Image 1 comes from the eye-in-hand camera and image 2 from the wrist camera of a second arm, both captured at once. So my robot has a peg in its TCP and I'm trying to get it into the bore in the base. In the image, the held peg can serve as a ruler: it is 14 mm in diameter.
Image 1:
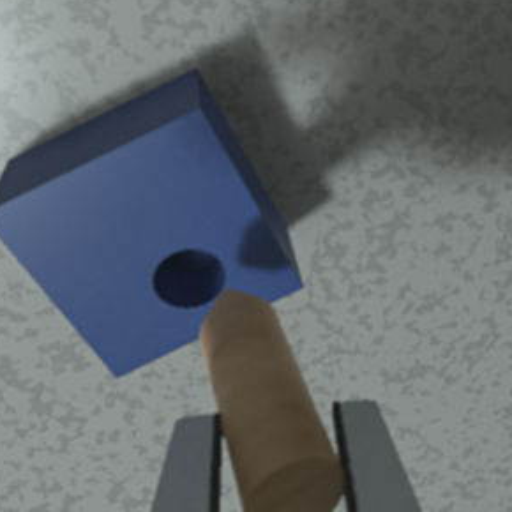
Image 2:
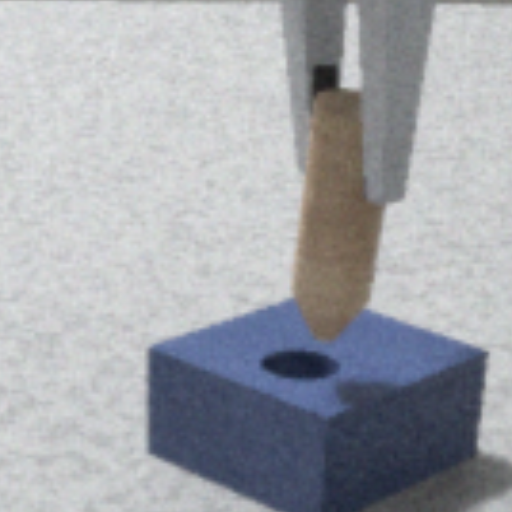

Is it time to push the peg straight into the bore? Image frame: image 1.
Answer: Not yet. Swing the peg's rear end 8 degrees to the left, pivoting on its tip. Move the peg 7.3 mm to the left and 0.8 mm away from the viewer. Then guide it straight in.
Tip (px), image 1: (229, 298)
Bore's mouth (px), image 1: (189, 279)
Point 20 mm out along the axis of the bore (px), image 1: (191, 354)
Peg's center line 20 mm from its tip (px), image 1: (255, 377)
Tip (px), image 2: (324, 336)
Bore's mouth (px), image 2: (300, 364)
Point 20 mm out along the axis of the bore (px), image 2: (306, 256)
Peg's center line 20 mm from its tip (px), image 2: (339, 229)
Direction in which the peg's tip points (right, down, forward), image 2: [-0.10, 0.79, 0.61]
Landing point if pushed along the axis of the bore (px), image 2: (321, 378)
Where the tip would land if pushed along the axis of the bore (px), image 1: (226, 271)

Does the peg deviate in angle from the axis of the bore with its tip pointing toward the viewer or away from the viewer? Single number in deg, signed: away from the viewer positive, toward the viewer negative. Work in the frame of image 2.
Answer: +7

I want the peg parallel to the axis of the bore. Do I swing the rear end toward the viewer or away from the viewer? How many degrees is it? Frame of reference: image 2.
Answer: 7 degrees away

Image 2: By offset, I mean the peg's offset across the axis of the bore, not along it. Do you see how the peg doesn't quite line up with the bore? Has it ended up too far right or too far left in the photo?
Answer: It's ended up too far right.

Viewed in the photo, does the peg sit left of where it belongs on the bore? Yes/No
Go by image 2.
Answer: No
